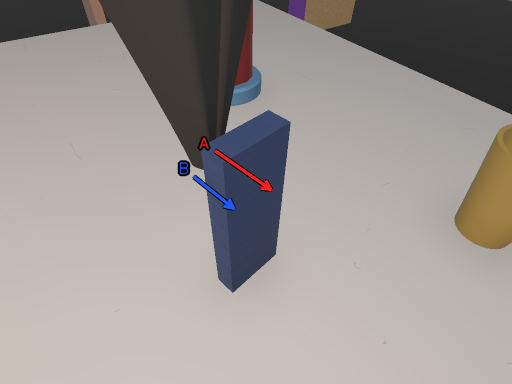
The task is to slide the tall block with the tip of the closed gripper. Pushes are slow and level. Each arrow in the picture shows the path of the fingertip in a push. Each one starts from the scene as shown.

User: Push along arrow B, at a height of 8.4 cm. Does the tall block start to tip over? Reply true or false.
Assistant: true

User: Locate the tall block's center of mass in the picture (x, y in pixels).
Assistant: (247, 214)

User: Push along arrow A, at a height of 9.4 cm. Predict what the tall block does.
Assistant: It starts to tip over.
